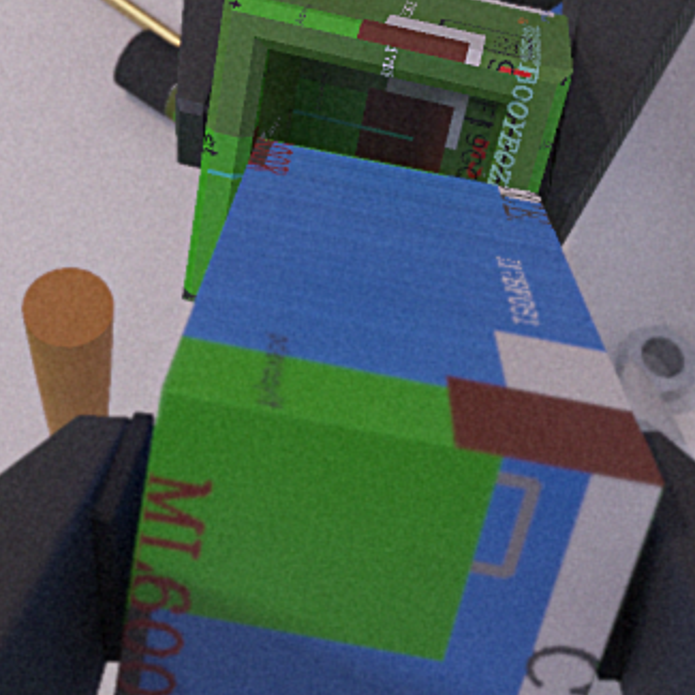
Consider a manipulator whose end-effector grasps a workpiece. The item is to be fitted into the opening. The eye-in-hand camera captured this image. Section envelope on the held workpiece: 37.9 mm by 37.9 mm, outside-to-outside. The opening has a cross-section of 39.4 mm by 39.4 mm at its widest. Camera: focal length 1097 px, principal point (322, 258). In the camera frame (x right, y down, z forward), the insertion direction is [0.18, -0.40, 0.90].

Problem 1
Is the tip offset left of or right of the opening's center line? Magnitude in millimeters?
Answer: 6.5 mm right
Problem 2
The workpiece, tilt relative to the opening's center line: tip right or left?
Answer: Left
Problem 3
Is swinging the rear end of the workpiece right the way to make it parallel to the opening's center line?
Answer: No
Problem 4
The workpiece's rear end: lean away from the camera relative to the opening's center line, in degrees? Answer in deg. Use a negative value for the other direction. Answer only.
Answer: -5
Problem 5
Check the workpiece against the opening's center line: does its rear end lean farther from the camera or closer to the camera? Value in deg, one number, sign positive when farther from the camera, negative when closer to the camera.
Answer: -5
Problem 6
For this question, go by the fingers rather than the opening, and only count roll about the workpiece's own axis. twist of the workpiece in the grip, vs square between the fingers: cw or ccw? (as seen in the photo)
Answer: cw
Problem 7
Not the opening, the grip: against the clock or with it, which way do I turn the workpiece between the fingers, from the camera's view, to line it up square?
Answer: against
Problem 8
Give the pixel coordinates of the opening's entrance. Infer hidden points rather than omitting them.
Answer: (360, 193)
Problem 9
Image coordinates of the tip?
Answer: (369, 293)
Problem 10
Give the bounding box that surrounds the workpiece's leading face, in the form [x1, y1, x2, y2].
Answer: [214, 137, 537, 435]
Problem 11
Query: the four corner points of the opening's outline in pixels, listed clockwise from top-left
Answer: (264, 51), (508, 107), (449, 324), (229, 269)
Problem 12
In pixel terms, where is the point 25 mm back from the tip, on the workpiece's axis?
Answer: (367, 377)
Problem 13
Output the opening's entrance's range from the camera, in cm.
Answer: 18.2 cm
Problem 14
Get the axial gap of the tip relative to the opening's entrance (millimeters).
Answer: 32.1
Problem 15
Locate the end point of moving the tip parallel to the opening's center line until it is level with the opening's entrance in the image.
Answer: (396, 210)
